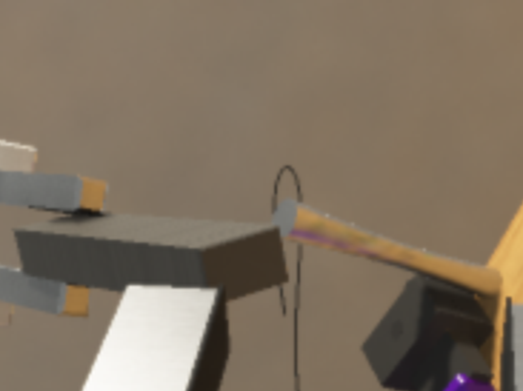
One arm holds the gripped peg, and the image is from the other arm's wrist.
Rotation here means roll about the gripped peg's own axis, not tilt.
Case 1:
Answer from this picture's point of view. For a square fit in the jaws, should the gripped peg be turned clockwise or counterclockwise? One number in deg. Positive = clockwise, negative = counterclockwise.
+22
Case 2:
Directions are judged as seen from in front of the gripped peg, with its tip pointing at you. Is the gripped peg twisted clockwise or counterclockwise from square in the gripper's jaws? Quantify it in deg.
Counterclockwise, 22°
